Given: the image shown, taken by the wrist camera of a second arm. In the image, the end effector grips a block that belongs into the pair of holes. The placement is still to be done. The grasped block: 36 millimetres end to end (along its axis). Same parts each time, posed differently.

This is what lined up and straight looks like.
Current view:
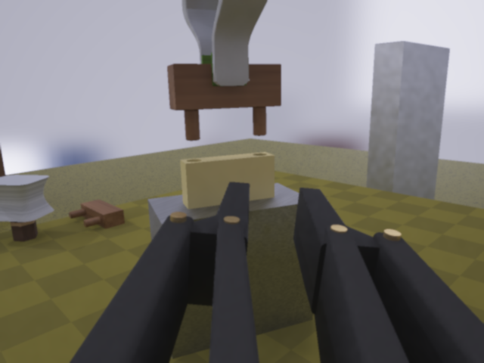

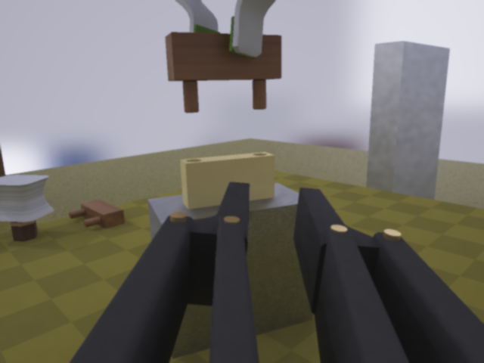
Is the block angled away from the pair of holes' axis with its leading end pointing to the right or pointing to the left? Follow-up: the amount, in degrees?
0°
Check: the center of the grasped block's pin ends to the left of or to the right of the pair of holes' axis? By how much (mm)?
right, 0.1 mm
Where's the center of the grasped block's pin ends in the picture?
(226, 110)
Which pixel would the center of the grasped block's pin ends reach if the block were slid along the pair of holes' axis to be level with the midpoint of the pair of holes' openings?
(228, 157)

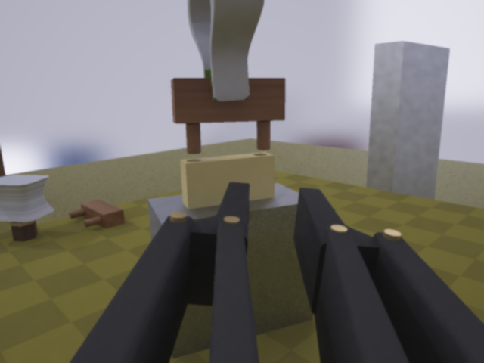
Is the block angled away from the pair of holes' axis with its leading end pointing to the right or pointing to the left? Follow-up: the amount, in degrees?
0°
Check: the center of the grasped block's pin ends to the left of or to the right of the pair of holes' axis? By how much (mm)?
right, 1.0 mm
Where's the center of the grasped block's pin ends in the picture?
(229, 151)
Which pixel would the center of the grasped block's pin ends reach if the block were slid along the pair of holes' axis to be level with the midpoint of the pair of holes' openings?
(230, 158)

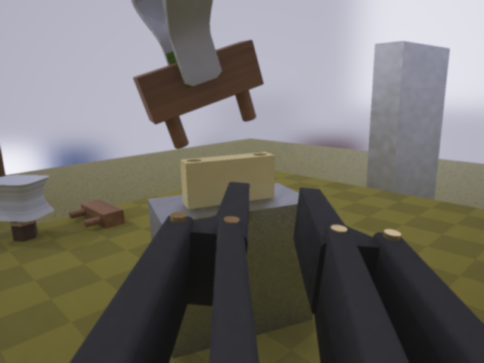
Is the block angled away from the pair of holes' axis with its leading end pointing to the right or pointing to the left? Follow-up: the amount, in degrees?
right, 15°
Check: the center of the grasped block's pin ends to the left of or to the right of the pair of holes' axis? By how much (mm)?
left, 5.2 mm
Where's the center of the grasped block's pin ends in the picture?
(216, 132)
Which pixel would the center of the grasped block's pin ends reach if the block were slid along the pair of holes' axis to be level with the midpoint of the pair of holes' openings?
(217, 161)

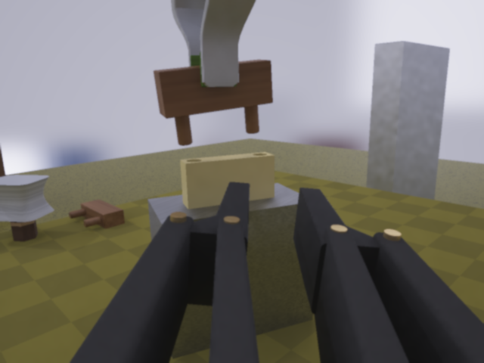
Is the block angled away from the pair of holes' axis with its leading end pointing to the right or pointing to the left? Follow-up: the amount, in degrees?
right, 3°
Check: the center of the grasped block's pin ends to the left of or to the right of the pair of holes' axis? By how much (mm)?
left, 3.8 mm
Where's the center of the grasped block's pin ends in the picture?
(220, 138)
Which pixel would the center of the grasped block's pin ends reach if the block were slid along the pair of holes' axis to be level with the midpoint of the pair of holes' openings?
(220, 158)

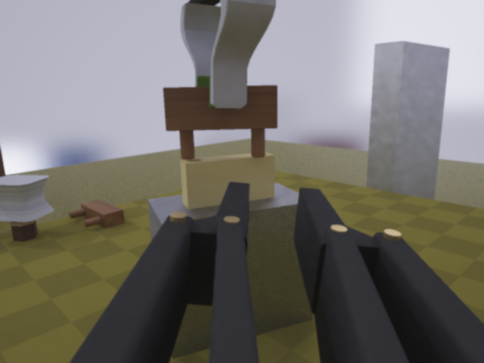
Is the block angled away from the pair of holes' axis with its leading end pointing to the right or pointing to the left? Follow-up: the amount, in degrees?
0°
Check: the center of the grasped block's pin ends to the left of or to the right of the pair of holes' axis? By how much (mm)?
left, 2.6 mm
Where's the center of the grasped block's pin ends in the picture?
(223, 157)
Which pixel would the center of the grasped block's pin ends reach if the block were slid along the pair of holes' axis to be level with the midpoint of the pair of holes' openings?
(223, 157)

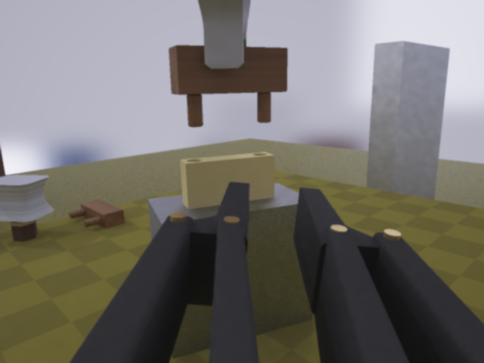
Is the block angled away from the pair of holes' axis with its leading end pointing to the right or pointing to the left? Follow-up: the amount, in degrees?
0°
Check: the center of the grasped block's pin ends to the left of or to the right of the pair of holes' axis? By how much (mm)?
right, 2.1 mm
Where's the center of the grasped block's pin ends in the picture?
(231, 124)
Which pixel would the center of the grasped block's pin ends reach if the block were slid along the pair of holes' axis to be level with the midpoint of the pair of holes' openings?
(232, 159)

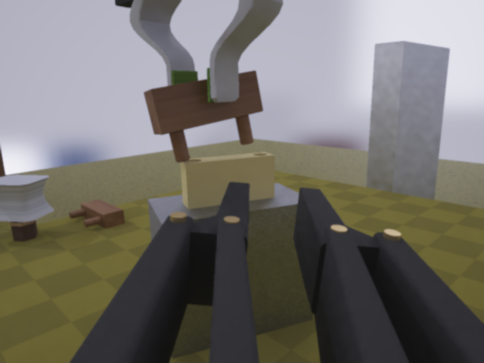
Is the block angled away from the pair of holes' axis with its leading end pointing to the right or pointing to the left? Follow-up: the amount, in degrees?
right, 10°
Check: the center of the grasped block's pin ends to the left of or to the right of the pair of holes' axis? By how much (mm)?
left, 5.9 mm
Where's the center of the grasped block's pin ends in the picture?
(216, 151)
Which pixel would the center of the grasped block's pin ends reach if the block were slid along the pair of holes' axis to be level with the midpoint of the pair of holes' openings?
(216, 158)
